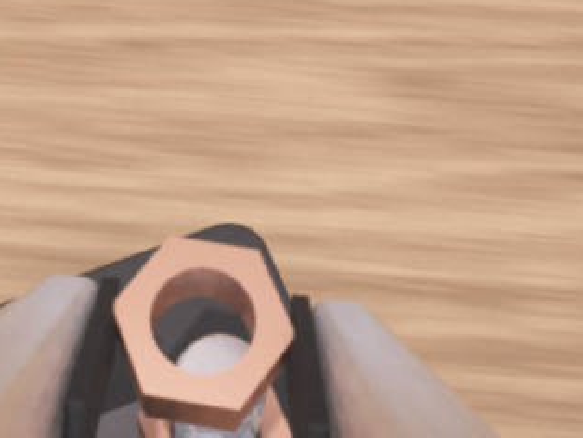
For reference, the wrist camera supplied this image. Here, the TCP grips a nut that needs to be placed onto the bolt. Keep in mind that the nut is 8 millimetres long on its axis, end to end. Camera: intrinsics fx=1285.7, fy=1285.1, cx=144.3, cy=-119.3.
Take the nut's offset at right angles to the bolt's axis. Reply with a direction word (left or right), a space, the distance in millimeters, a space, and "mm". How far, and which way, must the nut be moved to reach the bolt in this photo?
right 2 mm
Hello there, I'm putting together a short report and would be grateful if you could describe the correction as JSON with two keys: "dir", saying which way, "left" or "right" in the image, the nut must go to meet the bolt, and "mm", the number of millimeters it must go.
{"dir": "right", "mm": 2}
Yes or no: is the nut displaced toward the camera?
No
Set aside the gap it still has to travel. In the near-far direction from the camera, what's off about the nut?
It's too far from the camera.
